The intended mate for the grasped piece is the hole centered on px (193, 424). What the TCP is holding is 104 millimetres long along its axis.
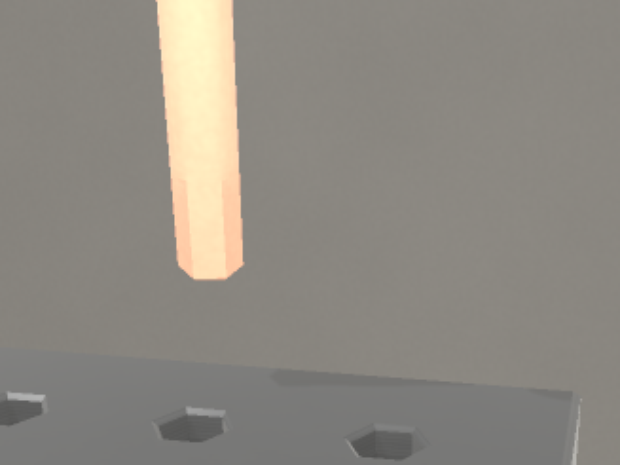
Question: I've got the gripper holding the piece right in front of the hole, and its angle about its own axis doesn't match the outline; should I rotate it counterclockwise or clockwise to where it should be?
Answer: Rotate it 17.2° clockwise.
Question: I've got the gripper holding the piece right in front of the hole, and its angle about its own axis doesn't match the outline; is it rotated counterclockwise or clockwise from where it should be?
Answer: It's rotated 17.2° counterclockwise from where it should be.
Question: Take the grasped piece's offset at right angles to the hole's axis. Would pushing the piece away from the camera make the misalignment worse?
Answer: Yes
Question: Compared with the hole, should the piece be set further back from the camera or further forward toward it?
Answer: Further forward
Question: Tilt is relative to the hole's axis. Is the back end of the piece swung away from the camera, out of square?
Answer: No
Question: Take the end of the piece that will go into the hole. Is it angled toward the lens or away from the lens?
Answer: Away from the lens
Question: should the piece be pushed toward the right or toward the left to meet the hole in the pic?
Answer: toward the left
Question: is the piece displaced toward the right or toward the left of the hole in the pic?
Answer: toward the right
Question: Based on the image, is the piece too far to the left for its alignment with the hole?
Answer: No
